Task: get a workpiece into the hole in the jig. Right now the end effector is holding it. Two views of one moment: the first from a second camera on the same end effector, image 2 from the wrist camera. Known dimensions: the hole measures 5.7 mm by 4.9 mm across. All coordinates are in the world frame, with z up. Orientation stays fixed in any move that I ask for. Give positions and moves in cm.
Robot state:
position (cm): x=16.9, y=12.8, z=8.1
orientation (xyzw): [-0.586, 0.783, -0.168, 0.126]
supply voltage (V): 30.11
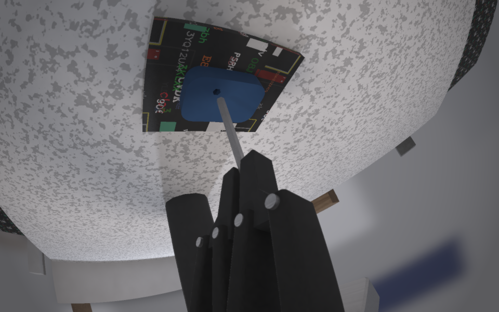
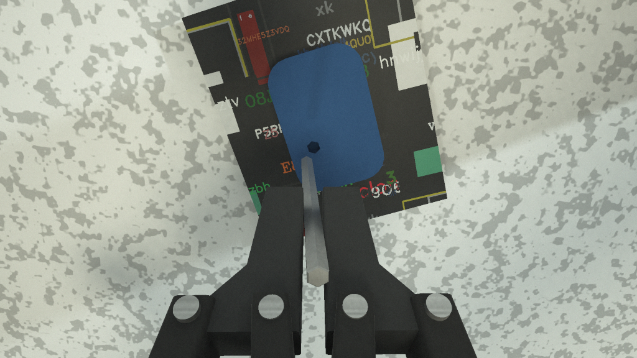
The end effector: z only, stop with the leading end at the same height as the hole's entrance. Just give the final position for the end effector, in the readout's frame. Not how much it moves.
x=16.9, y=12.8, z=6.9

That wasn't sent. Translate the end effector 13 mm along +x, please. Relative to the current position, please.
x=1.3, y=0.0, z=0.0

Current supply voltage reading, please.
30.11 V
